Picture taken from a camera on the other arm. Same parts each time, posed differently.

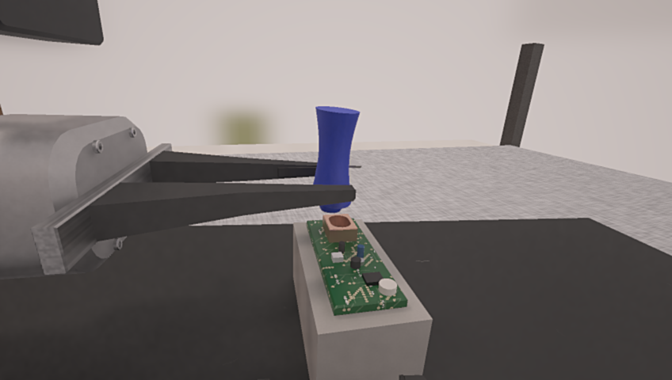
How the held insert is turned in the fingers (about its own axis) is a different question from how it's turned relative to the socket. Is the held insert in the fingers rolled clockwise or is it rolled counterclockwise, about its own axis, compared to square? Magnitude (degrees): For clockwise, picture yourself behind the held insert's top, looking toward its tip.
0°
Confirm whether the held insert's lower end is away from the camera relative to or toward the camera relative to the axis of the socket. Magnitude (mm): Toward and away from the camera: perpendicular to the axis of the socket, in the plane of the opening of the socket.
Toward, 8.7 mm
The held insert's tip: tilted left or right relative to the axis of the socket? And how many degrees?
Left, 2°
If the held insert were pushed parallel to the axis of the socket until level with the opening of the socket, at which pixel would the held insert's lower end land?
(328, 227)
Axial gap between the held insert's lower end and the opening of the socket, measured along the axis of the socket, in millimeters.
11.5 mm

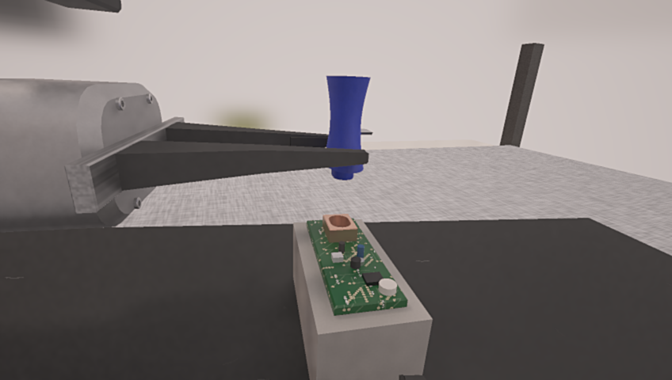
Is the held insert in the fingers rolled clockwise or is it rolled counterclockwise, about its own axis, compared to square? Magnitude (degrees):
0°
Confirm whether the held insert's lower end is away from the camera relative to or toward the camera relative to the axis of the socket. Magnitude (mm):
0.0 mm
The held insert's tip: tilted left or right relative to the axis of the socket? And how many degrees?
0°
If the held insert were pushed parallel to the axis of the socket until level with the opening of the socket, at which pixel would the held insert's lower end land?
(339, 221)
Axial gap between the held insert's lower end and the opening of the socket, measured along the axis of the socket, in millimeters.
26.5 mm

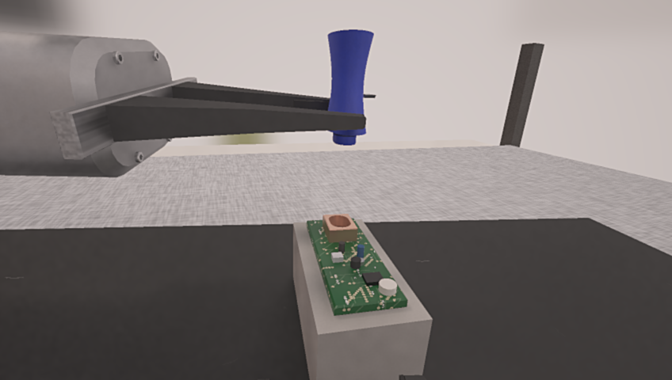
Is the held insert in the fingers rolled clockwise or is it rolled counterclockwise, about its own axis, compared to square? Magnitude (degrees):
Counterclockwise, 7°
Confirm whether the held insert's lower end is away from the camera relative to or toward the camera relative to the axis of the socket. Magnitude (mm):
0.0 mm
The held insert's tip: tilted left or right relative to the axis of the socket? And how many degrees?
0°
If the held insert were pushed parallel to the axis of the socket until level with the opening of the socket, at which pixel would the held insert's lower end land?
(339, 221)
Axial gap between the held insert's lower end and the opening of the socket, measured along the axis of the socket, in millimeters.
44.5 mm

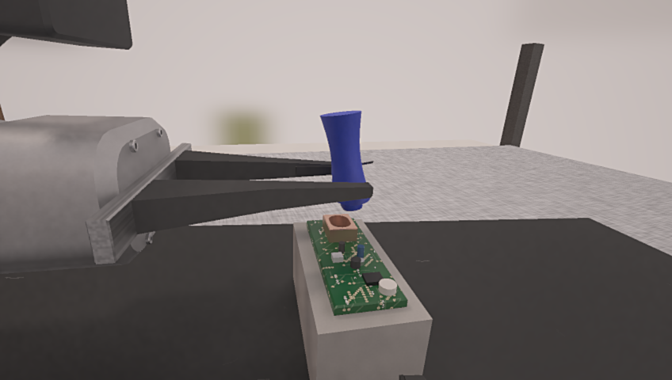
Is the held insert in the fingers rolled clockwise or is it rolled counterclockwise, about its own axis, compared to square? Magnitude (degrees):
0°
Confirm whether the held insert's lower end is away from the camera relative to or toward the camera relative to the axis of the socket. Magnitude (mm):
Toward, 1.4 mm
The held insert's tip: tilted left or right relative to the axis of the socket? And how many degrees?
Right, 10°
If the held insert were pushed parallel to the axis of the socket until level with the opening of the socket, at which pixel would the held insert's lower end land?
(350, 222)
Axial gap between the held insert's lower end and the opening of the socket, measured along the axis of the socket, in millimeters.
9.8 mm

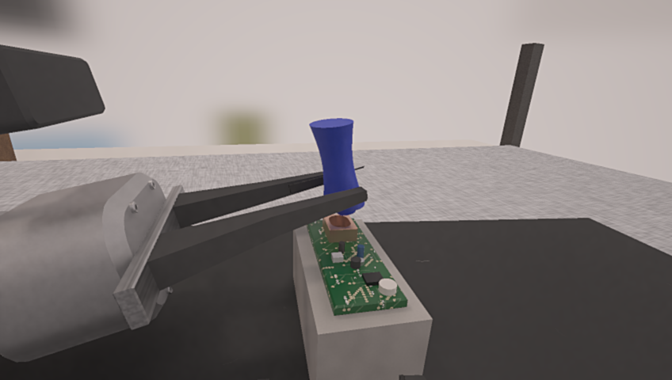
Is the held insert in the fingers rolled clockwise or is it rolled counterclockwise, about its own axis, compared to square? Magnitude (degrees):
Counterclockwise, 5°
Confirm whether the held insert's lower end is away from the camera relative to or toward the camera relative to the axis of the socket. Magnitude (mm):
Away, 4.5 mm
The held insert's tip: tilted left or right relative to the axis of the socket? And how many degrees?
Right, 12°
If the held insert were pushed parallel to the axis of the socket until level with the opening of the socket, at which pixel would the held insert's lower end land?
(344, 218)
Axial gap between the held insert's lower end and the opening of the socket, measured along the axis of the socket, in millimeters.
4.9 mm

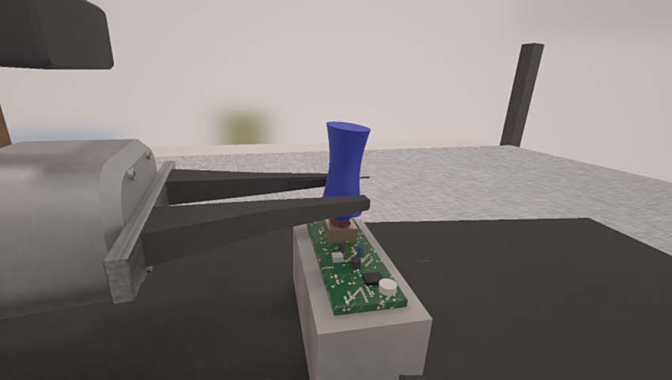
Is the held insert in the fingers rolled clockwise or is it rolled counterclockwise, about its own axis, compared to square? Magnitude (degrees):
0°
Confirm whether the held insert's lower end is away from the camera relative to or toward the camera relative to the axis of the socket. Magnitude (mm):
Away, 1.7 mm
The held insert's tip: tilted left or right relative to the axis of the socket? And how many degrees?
Left, 1°
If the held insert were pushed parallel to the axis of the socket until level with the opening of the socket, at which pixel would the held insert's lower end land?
(339, 219)
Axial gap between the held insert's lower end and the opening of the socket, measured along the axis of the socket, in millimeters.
2.6 mm

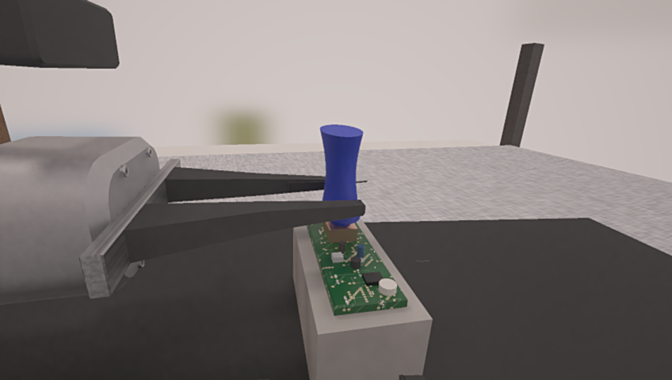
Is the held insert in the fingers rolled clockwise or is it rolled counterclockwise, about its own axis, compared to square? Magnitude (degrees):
0°
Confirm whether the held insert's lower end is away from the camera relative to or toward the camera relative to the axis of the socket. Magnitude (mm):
Toward, 2.0 mm
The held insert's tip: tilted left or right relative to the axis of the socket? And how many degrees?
Right, 2°
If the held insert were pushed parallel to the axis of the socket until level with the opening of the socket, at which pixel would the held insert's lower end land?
(339, 222)
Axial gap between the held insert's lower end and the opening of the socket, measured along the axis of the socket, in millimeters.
1.2 mm

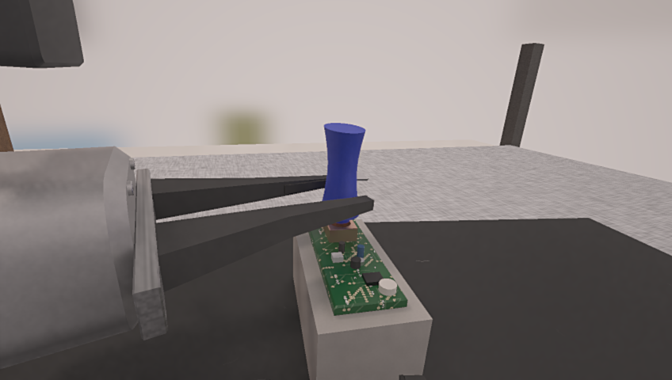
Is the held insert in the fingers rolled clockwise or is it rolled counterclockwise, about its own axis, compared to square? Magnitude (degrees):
Clockwise, 18°
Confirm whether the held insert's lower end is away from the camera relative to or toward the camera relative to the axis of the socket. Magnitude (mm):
Toward, 0.1 mm
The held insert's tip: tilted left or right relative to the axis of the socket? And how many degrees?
0°
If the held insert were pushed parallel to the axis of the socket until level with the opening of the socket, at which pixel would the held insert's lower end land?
(339, 221)
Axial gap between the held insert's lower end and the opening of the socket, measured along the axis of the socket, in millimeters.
2.0 mm
